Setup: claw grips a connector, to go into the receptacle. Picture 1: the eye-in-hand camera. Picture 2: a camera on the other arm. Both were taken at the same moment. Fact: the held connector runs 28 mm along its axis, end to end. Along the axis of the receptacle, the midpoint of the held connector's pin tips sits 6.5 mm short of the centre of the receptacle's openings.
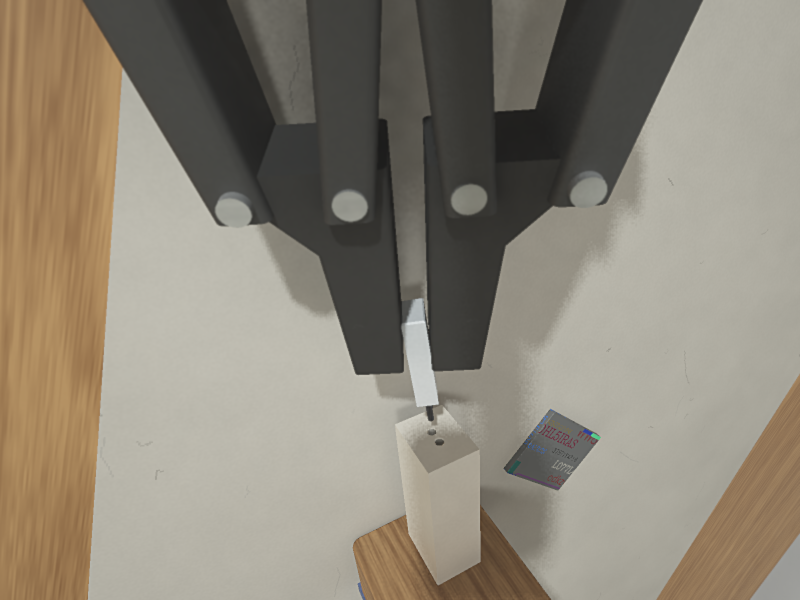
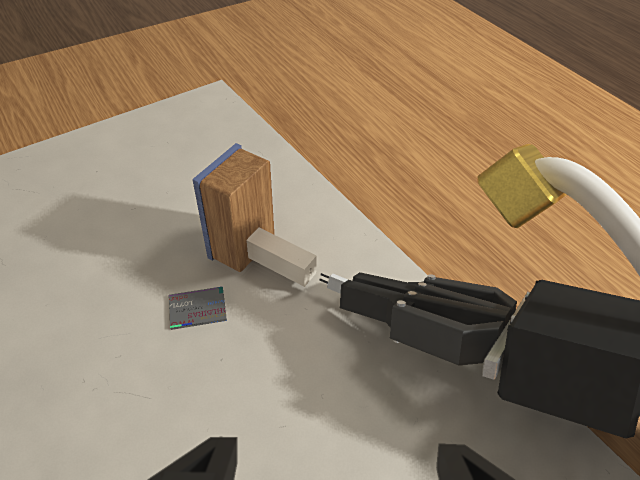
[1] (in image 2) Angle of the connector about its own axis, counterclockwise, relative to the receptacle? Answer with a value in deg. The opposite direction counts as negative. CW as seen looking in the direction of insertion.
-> -25.9
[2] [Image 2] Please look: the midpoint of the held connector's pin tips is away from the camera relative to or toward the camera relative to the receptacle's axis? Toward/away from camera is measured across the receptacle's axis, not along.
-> away
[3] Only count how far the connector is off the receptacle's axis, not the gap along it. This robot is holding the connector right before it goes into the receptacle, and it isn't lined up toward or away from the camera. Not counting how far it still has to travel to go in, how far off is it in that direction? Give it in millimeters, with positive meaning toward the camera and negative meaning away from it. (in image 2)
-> -1.0 mm
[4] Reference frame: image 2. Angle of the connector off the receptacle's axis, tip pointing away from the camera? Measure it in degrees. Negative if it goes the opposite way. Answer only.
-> -2.3
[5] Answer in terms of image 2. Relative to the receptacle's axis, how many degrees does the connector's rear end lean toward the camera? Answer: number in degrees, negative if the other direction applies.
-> -2.3
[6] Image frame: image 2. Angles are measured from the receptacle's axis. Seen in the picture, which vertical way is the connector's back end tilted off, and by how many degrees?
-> Up, 4.2°
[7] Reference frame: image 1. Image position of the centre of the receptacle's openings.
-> x=435, y=436
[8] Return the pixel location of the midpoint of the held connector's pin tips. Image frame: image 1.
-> x=430, y=413
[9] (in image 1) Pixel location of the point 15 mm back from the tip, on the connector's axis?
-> x=421, y=361
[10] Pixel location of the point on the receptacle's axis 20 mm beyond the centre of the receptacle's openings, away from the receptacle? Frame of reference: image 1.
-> x=430, y=366
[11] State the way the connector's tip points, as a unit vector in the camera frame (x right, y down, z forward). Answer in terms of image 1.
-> [0.16, 0.82, 0.55]
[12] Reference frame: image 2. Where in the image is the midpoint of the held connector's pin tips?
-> x=320, y=276
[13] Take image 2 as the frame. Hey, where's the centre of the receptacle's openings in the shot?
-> x=310, y=271
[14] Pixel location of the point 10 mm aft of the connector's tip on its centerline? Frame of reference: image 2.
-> x=335, y=283
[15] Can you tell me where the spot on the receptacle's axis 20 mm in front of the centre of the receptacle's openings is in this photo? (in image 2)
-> x=339, y=286
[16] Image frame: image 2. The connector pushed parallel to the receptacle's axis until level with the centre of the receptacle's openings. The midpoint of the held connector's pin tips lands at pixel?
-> x=310, y=272
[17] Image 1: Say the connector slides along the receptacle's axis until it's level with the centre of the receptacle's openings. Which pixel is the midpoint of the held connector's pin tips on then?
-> x=432, y=434
